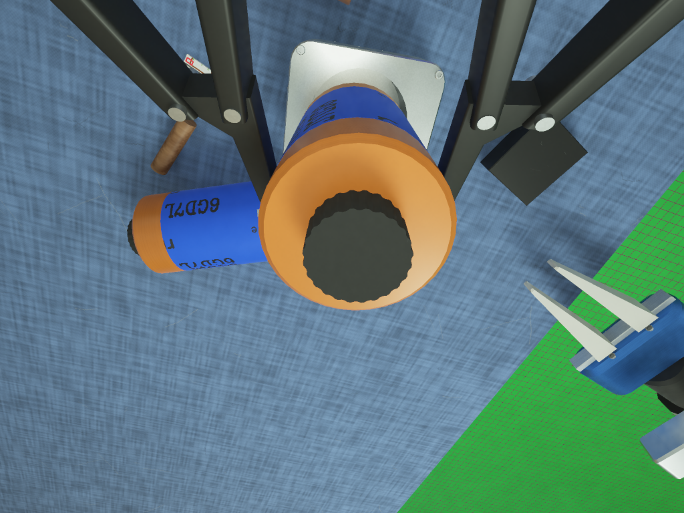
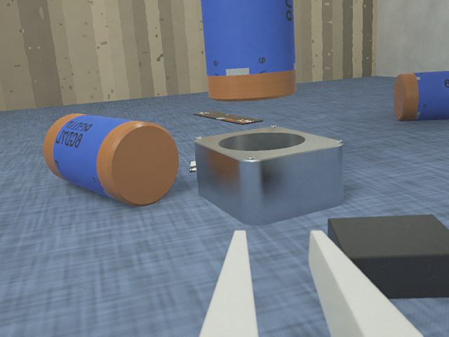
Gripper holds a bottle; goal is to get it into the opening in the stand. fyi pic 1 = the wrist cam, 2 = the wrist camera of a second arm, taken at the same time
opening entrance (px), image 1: (357, 123)
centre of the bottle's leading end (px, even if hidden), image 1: (353, 141)
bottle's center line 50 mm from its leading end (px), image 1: (354, 173)
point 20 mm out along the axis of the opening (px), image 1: (358, 131)
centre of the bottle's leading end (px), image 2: (252, 96)
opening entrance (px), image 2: (261, 140)
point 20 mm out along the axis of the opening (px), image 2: (259, 111)
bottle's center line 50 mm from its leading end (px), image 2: (247, 16)
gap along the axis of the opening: 29.8 mm
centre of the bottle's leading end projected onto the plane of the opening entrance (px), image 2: (254, 141)
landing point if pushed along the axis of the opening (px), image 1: (351, 128)
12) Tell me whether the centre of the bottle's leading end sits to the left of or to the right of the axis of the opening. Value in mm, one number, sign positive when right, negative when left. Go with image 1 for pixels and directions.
-3.3
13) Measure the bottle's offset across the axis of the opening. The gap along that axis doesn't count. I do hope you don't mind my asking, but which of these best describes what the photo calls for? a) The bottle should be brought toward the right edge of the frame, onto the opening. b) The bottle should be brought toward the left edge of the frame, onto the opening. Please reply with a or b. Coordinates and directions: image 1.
a
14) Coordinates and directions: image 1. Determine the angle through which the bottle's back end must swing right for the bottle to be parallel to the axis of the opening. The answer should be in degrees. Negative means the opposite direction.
1
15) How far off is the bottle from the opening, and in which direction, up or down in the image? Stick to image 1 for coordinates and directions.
3.1 mm down
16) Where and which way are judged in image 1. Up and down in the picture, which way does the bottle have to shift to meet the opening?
Up
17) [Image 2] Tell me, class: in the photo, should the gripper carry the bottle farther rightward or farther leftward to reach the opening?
It should carry it farther rightward.
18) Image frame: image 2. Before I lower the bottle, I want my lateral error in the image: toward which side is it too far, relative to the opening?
The left.
